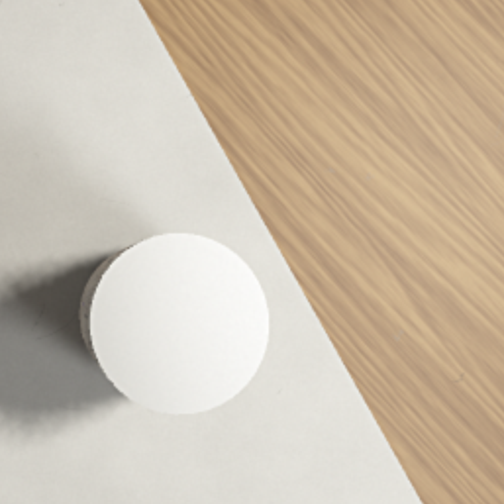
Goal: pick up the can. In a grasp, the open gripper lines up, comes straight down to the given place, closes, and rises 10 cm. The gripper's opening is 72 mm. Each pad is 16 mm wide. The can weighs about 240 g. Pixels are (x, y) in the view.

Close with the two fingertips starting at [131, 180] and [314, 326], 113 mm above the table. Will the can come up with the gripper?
No
